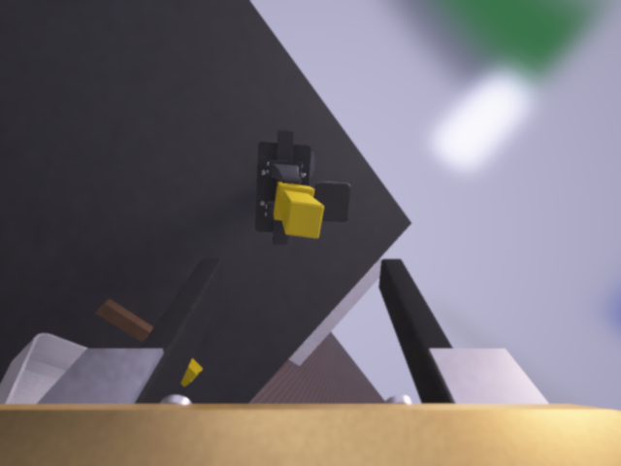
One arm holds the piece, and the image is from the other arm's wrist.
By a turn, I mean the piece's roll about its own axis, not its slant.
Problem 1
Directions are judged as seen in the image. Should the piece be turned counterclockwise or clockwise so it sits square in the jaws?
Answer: Counterclockwise

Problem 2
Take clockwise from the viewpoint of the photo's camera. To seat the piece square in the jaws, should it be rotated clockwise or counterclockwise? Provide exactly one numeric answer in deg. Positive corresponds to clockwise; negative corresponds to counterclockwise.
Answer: -5

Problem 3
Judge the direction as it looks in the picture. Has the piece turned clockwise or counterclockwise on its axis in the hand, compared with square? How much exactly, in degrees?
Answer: 5° clockwise
